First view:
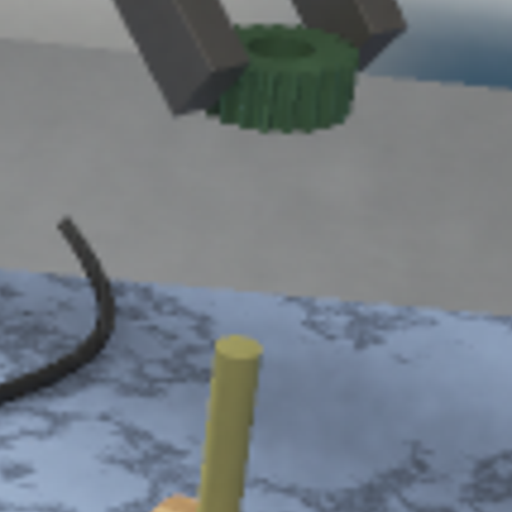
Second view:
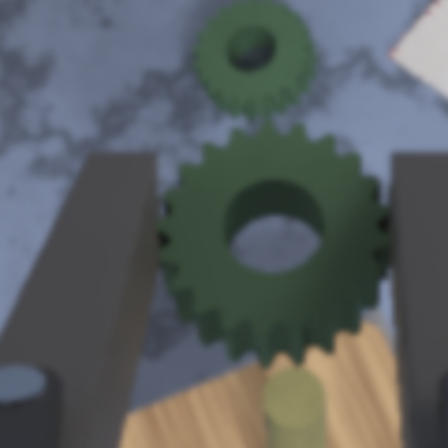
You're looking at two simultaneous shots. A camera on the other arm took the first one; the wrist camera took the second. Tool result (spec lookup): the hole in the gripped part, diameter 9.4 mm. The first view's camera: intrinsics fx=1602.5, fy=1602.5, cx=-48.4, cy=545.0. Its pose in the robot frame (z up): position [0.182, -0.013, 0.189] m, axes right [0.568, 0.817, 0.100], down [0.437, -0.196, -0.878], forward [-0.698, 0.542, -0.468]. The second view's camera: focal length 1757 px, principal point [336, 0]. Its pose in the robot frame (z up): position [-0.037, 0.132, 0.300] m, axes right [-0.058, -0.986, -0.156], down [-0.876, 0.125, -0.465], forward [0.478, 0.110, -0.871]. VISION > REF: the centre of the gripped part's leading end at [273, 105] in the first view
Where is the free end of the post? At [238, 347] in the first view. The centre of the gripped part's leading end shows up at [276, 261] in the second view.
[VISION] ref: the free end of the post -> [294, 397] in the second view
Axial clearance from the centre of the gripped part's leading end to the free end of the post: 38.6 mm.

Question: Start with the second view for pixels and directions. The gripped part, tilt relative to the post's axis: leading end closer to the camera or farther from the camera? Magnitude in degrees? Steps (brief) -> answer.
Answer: If it were straight, the gripped part would be seen about 24° from end-on
It's seen about 24° from end-on
Its back end leans 24 - 24 = 0°
=> 0 deg
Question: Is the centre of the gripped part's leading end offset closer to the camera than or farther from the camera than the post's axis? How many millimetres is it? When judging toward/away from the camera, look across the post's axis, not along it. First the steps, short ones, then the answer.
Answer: The second view: leading end at [276, 261], post at [294, 397]
The first view: leading end at [273, 105], post at [238, 347]
Let g be the gap along the axis, d the offset away from the second view's camera, and s the offset to the right in the second view
s ≈ -1.0 mm
In the second view it looks 12.9 mm out along the axis: 0.33 g + 0.94 d + 0.01 s = 12.9
In the first view it looks 34.2 mm out along the axis: 0.88 g - 0.32 d - 0.35 s = 34.2
Solving: g = 38.5 mm, d = 0.2 mm
=> farther, 0.2 mm
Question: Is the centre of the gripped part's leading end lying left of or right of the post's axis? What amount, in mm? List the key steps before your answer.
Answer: Leading end at [276, 261], post at [294, 397]
Gap along the axis ≈ 38.6 mm
Pushed straight on, it lands at [286, 397]
Its miss has a component of 8.4 px left
Scale that way ≈ 8.72 px/mm
Offset = 8.4 / 8.72 = 1.0 mm
=> left, 1.0 mm
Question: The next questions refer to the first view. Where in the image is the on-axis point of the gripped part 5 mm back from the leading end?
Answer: [277, 71]
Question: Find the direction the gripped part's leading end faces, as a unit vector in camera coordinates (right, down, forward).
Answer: [-0.01, 0.81, 0.59]
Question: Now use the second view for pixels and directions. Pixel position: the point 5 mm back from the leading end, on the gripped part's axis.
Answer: [274, 239]
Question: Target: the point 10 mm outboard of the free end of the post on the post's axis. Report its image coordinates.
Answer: [292, 366]
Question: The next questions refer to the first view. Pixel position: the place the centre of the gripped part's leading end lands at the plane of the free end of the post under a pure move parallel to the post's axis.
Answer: [243, 345]
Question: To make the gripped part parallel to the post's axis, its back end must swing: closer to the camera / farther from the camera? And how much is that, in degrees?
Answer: 0 deg
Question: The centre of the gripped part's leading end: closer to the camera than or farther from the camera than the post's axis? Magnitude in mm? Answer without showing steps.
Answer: farther, 0.7 mm
